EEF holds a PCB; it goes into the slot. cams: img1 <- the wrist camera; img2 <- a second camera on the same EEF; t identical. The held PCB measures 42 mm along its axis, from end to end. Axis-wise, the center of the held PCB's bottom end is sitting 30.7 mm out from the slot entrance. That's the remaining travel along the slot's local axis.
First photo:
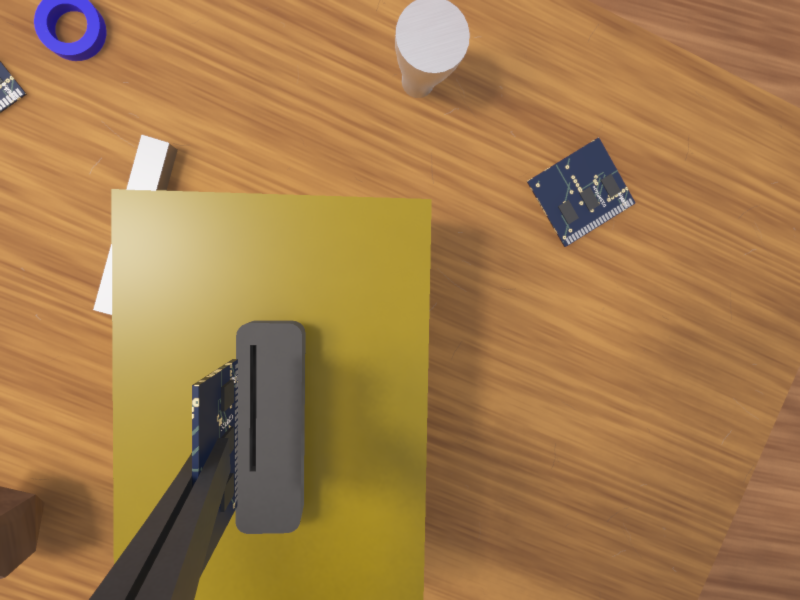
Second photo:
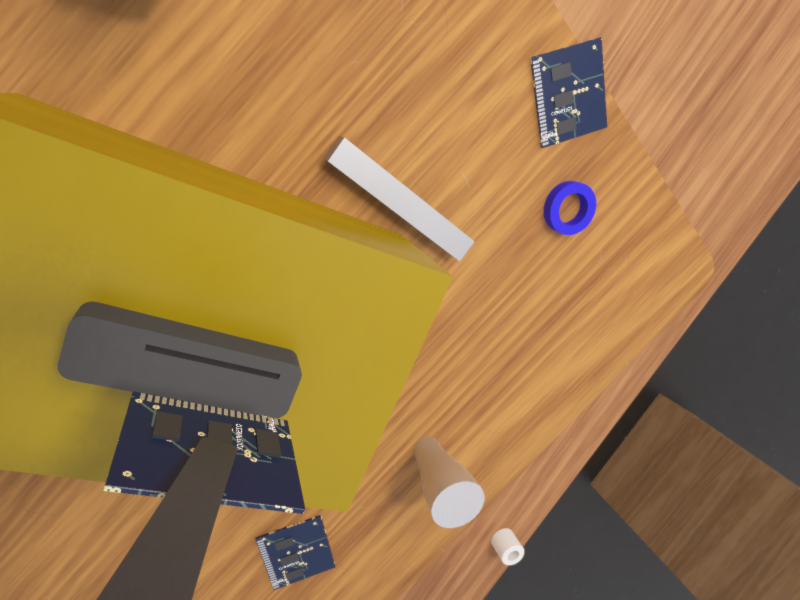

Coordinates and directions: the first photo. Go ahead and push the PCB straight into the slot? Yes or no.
Yes. It's lined up and straight, so push it straight in.
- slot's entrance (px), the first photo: [253, 408]
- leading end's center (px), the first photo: [235, 432]
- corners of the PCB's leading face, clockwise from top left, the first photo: [233, 360], [238, 360], [237, 504], [232, 504]
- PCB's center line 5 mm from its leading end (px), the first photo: [231, 437]
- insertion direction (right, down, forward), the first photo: [-0.09, -0.05, 1.00]
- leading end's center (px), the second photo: [213, 408]
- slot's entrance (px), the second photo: [215, 362]
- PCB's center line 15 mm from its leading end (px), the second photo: [213, 436]
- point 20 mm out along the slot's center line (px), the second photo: [215, 390]
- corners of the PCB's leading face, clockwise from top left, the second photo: [134, 391], [286, 419], [284, 424], [133, 395]
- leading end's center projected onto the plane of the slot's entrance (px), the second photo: [215, 363]
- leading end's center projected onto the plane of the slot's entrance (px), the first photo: [253, 409]
